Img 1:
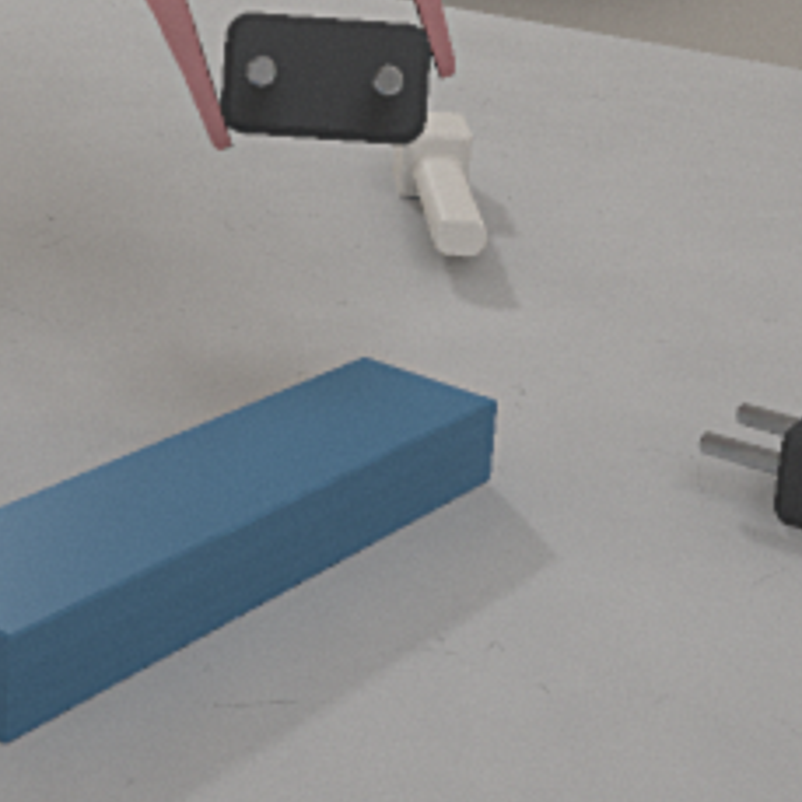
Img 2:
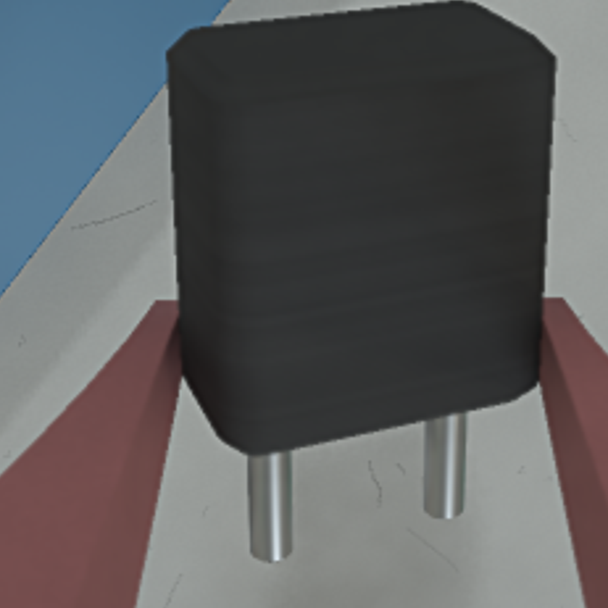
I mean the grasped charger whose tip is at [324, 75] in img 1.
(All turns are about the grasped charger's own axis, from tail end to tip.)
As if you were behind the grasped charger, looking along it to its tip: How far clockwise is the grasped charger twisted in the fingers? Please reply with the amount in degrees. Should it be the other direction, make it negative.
-22

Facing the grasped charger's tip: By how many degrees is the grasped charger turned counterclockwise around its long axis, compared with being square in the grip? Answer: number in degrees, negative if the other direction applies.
-22

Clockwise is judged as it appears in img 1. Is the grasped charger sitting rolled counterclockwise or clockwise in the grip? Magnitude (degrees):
clockwise, 22 degrees
